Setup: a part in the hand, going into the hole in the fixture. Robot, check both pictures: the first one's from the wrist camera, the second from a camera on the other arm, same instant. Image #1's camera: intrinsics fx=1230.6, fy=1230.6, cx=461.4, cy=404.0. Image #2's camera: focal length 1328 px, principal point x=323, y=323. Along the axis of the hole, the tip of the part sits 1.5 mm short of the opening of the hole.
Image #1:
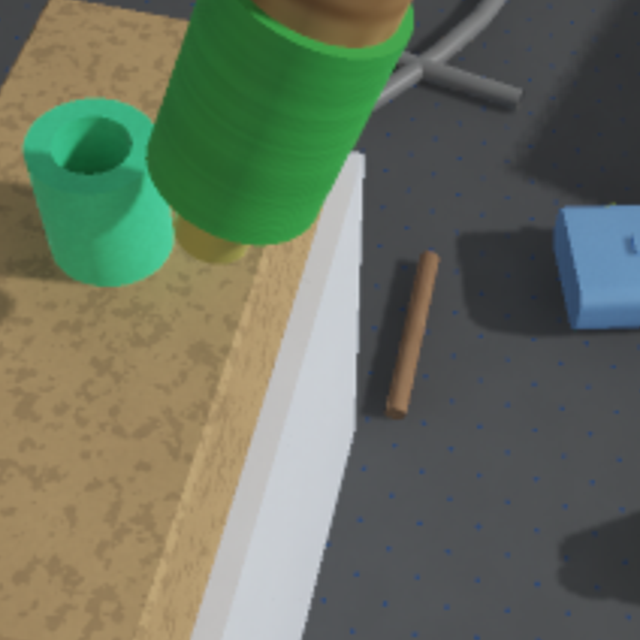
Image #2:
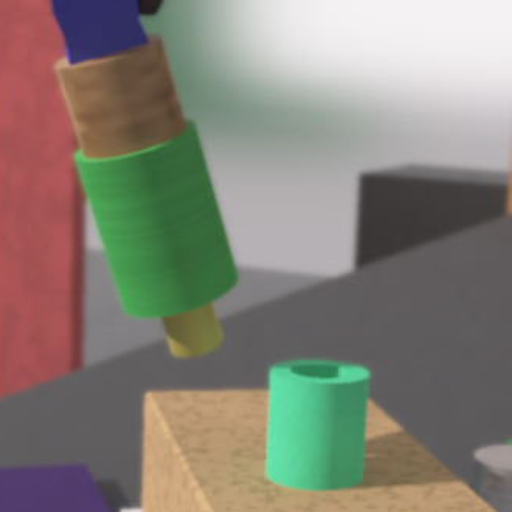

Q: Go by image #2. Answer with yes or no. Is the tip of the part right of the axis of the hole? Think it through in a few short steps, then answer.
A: Tip at x=197, y=346, hole at x=319, y=371
Gap along the axis ≈ 1.5 mm
Pushed straight in, it lands at x=197, y=355
Its miss has a component of 123.1 px left
Scale that way ≈ 6.8 px/mm
Offset = 123.1 / 6.8 = 18.1 mm
So: No
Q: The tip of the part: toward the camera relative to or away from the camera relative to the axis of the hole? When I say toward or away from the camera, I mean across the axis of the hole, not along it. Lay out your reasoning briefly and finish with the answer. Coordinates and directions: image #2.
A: Image #2: tip at x=197, y=346, hole at x=319, y=371
Image #1: tip at x=210, y=235, hole at x=91, y=144
Let g be the gap along the axis, d the offset away from image #2's camera, and s the offset to the right in image #2
s ≈ -18.1 mm
In image #2 it looks 2.8 mm out along the axis: 0.97 g + 0.23 d + 0.01 s = 2.8
In image #1 it looks -10.8 mm out along the axis: 0.71 g - 0.54 d + 0.45 s = -10.8
Solving: g = 1.5 mm, d = 6.8 mm
So: Away
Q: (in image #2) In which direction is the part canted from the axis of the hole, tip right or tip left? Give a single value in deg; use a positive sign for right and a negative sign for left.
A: +17
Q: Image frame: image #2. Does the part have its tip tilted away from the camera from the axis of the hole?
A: Yes
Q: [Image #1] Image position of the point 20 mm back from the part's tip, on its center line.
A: x=270, y=93
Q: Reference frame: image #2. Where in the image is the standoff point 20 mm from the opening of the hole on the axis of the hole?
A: x=327, y=234
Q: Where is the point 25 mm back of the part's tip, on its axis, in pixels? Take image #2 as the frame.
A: x=150, y=190
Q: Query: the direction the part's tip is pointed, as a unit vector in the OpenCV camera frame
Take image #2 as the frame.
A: [0.23, 0.89, 0.39]
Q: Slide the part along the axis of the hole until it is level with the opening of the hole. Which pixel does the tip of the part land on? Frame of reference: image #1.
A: x=211, y=244
